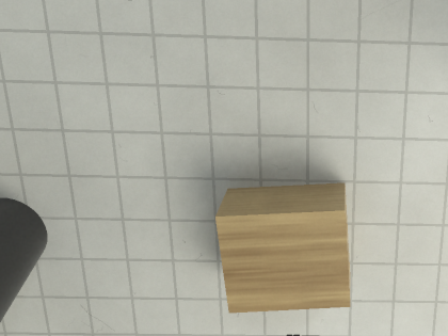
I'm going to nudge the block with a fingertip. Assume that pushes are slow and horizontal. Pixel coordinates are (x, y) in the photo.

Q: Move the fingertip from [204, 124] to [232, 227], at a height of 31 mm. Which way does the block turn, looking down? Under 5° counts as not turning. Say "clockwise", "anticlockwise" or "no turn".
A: anticlockwise

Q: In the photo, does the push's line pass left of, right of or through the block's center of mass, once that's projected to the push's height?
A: Left of it

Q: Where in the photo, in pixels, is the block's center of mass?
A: [288, 246]

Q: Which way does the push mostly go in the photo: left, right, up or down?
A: down
